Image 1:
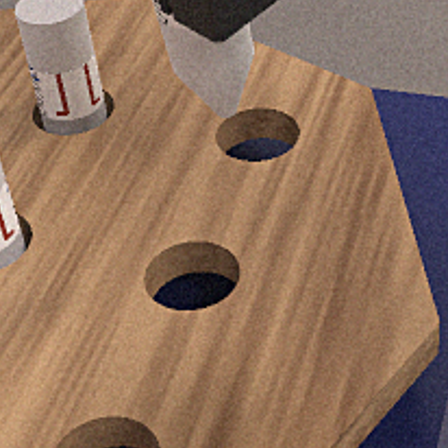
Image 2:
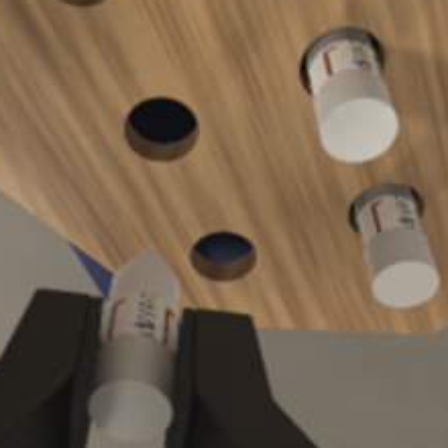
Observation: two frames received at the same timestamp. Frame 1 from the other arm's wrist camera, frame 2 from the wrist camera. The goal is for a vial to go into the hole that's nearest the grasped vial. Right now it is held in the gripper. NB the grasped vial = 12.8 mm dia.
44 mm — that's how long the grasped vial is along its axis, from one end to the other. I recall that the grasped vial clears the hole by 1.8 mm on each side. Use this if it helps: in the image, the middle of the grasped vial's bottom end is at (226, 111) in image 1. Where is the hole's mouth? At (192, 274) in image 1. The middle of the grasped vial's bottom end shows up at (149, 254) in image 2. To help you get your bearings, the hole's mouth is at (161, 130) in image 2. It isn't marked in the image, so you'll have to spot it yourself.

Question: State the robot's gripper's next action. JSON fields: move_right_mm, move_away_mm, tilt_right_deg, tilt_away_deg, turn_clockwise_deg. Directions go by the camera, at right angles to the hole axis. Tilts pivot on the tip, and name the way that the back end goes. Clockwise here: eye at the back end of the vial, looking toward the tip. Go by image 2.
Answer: {"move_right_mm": -0.3, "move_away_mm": -12.0, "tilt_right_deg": 1, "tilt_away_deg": 8, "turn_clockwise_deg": 0}
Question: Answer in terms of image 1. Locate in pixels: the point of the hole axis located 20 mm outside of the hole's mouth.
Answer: (177, 185)
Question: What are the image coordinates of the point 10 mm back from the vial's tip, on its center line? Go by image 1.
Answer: (214, 63)
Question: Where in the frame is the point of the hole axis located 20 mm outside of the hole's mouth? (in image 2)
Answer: (155, 184)
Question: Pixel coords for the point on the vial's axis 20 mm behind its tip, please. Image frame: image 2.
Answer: (141, 315)
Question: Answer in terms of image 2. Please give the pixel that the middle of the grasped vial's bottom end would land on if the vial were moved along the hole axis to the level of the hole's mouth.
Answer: (157, 176)
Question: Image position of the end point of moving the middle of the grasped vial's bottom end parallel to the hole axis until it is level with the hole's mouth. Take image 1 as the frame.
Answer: (241, 236)
